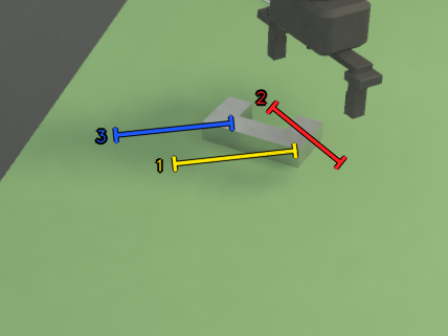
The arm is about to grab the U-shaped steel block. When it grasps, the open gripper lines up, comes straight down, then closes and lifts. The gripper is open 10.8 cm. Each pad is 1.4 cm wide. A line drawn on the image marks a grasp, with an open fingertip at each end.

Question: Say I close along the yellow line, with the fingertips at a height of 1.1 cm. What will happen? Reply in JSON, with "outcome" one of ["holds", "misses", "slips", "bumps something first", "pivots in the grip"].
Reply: {"outcome": "bumps something first"}
